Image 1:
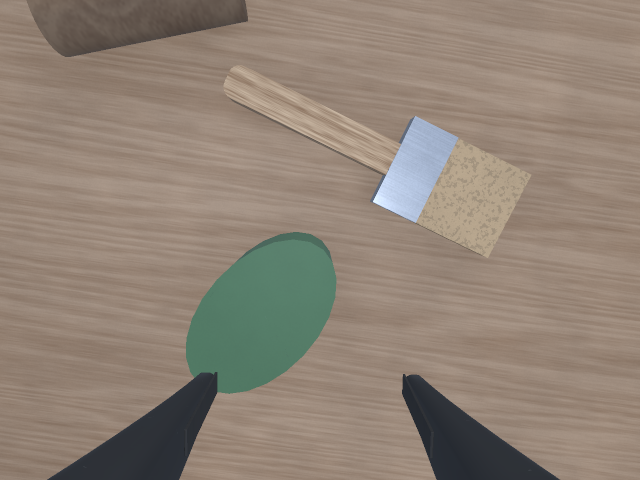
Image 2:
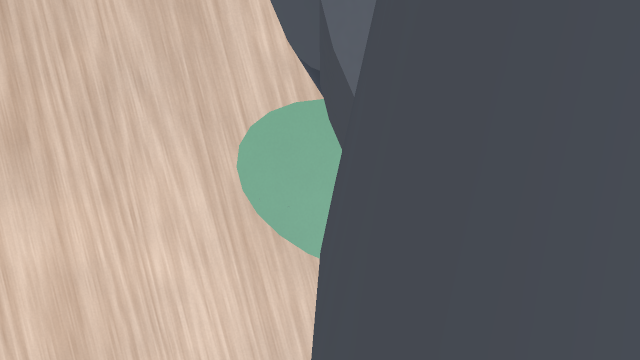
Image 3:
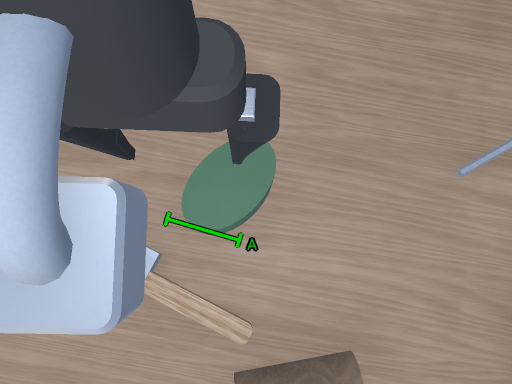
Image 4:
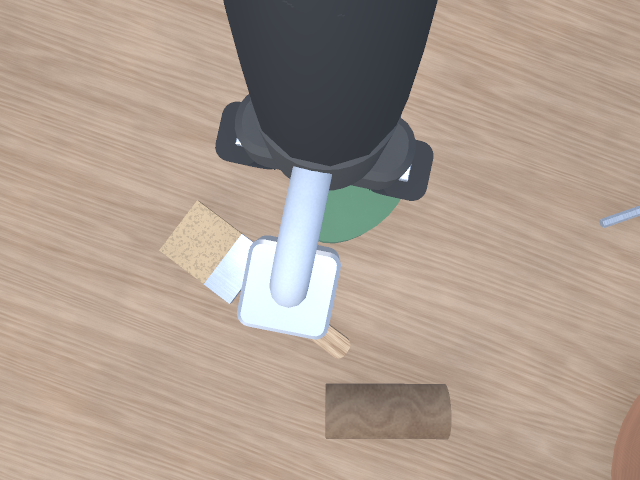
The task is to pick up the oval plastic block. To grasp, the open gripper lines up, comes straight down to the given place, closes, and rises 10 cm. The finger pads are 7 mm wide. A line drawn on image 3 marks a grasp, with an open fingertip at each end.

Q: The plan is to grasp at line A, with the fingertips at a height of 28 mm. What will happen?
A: A finger catches its edge, and pushes it aside.
